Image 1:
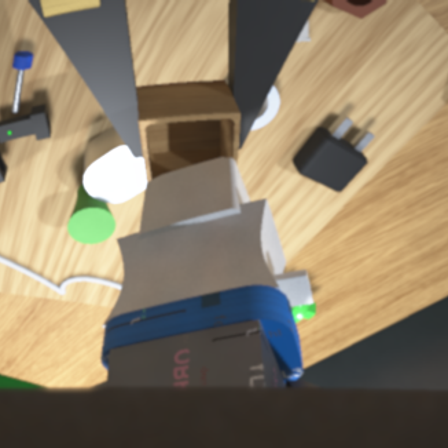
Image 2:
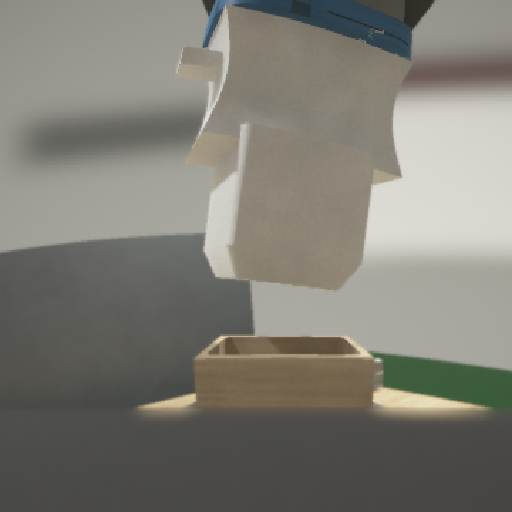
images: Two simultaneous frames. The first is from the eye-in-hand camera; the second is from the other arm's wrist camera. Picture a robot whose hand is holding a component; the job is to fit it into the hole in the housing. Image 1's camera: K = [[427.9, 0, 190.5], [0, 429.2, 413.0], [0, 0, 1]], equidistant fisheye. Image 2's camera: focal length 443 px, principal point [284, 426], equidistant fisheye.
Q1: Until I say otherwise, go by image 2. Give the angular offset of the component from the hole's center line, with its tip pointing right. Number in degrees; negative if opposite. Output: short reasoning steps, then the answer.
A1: Tip at [273, 282]
50 mm back along its center line: [299, 87]
If it were straight, that would be at [273, 85]
The difference has a component of 25.8 px right
At about 4.22 px/mm, that's 25.8 / 4.22 = 6.1 mm
Its back end leans asin(6.1 / 50) = 7° that way, so its tip points left
Final answer: -7
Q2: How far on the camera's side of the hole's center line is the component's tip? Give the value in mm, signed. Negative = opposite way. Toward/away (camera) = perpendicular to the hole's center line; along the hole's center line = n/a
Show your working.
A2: Image 2: tip at [273, 282], hole at [284, 344]
Image 1: tip at [203, 191], hole at [191, 156]
Let g be the gap along the axis, d the offset away from image 2's camera, and s the offset to the right in image 2
s ≈ -2.5 mm
In image 2 it looks 14.4 mm out along the axis: 0.99 g + 0.13 d = 14.4
In image 1 it looks 13.1 mm out along the axis: 0.55 g + 0.83 d - 0.1 s = 13.1
Solving: g = 13.7 mm, d = 6.4 mm
Final answer: -6.4
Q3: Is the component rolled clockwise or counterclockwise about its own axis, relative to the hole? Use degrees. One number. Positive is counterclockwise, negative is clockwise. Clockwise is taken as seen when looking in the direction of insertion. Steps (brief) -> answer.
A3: Across its tip, its midline runs from [224, 277] to [319, 288]
Matched to the hole, that would run from [223, 277] to [323, 289]
So it's rolled about 19° counterclockwise
Final answer: 19
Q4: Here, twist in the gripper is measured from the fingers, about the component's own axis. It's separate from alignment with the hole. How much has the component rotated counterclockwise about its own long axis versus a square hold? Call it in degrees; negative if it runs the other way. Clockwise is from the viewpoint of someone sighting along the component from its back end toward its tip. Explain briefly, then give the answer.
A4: Across its tip, its midline runs from [224, 277] to [319, 288]
Square in the fingers, that would run from [223, 277] to [323, 289]
So it's rolled about 19° counterclockwise
Final answer: 19
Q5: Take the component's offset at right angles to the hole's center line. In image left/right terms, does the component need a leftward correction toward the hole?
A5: No
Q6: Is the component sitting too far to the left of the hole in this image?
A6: Yes
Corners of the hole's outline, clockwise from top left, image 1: [144, 124], [234, 118], [231, 185], [152, 192]
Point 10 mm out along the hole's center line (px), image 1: [194, 171]
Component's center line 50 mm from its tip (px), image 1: [203, 303]
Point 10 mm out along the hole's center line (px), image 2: [284, 299]
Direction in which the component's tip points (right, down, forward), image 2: [-0.12, 0.94, 0.31]
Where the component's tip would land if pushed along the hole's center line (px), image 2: [273, 340]
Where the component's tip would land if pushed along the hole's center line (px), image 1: [198, 169]
